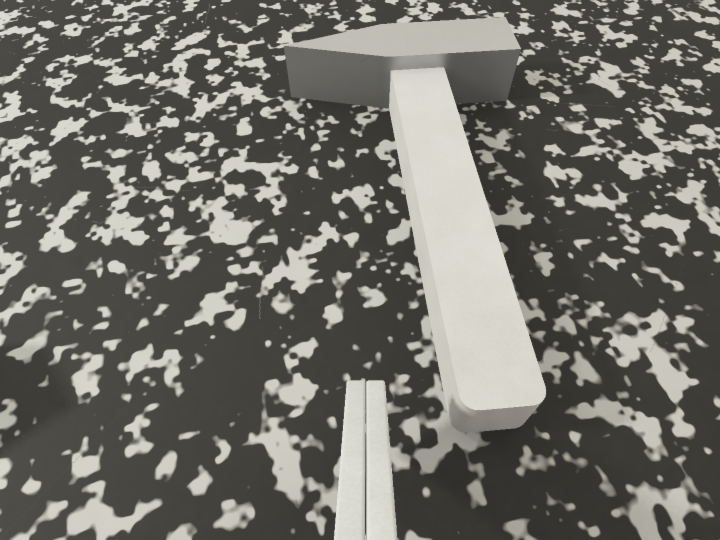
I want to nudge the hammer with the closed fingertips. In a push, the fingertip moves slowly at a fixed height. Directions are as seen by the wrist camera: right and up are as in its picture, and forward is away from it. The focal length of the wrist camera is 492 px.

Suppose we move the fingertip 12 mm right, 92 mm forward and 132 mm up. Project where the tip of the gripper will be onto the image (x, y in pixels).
[389, 78]

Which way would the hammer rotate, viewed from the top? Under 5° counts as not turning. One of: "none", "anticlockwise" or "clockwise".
none

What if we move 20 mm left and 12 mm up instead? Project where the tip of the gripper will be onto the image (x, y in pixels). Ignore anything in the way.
[295, 370]
